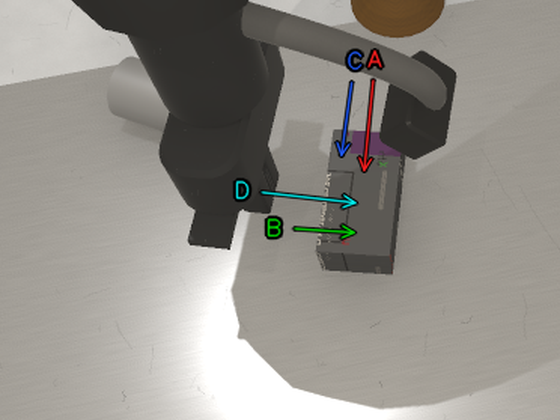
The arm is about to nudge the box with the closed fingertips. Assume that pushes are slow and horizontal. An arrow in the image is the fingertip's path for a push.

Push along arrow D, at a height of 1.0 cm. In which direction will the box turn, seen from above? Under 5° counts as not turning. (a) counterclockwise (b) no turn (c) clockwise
b

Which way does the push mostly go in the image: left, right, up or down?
right

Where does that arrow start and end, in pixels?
From (261, 192) to (355, 202)
